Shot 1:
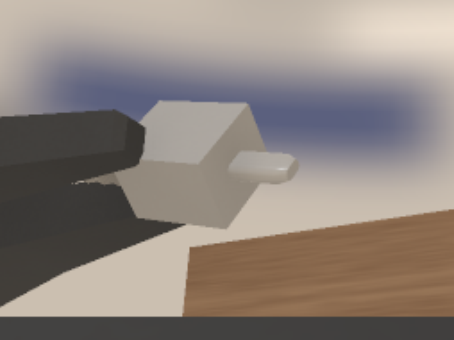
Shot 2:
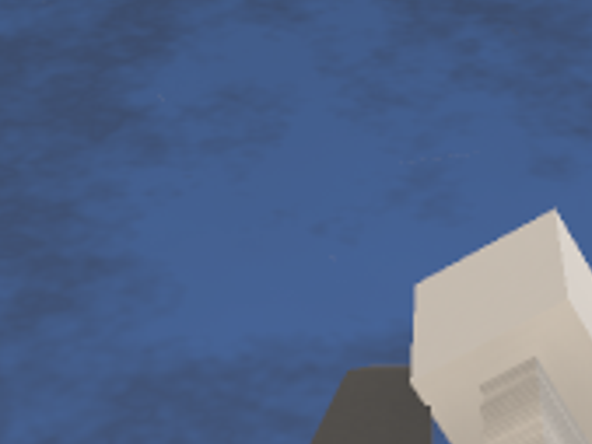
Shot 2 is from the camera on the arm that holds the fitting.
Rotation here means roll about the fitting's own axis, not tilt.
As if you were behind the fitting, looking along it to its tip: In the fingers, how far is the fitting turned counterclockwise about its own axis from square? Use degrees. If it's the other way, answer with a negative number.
30

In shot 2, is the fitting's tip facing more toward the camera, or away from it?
away

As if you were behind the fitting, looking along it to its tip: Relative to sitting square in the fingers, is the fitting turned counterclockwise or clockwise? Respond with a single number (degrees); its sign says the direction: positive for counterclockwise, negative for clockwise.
30

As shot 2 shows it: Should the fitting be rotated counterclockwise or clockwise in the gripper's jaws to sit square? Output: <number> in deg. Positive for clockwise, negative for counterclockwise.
30
